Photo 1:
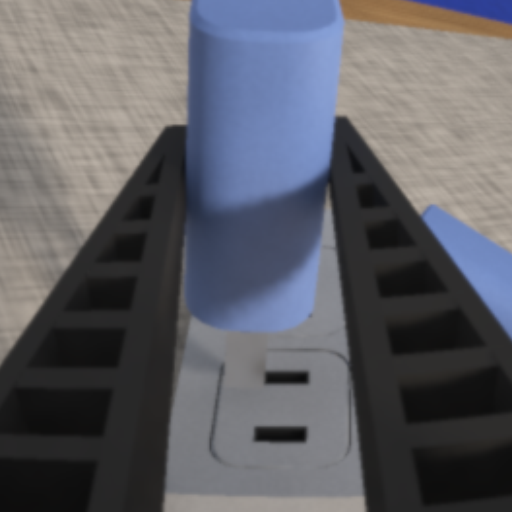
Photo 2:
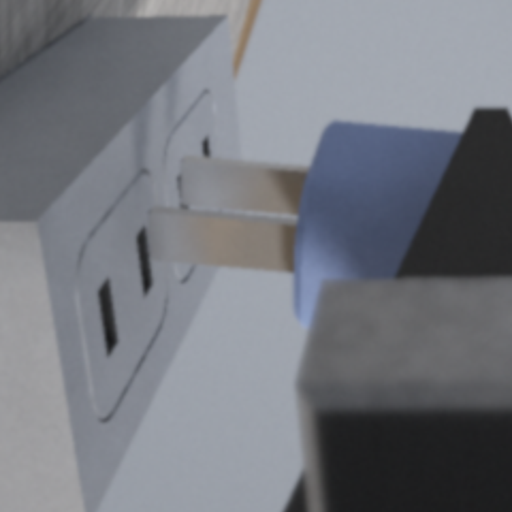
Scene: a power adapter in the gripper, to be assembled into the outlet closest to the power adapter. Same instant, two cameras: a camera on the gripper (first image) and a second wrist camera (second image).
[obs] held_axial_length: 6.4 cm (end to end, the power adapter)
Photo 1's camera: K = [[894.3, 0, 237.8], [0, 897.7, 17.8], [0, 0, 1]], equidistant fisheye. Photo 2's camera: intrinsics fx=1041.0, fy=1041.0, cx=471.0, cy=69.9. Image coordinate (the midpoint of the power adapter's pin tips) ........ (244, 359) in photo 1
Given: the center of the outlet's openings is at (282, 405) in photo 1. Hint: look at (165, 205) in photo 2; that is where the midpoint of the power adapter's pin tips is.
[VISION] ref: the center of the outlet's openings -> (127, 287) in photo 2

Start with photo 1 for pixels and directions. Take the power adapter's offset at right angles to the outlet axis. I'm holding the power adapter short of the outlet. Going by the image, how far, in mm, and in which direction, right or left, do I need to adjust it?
6 mm, right
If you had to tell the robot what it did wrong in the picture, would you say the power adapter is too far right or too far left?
I'd say it's too far left.
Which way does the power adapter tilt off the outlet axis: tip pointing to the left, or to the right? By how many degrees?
left, 6 deg
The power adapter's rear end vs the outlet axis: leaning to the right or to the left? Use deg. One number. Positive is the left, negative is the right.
-6
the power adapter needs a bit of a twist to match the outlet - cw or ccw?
cw
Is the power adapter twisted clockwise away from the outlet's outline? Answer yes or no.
No
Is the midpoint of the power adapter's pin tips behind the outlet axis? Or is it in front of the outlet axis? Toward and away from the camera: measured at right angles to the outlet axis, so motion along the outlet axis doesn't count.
behind
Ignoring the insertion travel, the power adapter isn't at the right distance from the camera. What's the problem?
It's too far from the camera.
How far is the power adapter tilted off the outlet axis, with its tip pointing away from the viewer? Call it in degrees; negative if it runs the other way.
1
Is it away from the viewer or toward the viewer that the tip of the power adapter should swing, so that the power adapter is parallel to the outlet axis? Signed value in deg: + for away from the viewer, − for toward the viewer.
-1
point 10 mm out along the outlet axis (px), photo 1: (279, 361)
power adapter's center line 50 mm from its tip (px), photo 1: (260, 90)
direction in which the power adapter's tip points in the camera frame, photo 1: [-0.04, 0.92, 0.39]
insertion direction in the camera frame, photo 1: [0.07, 0.93, 0.37]
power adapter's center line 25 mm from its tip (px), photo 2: (374, 223)
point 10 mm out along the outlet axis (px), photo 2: (214, 286)
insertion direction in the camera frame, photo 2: [-1.00, 0.02, 0.02]
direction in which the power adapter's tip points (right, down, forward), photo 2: [-1.00, -0.09, -0.01]
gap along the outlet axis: 3 mm
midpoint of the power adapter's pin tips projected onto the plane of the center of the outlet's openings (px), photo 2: (142, 205)
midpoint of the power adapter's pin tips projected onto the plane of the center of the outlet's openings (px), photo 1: (245, 371)
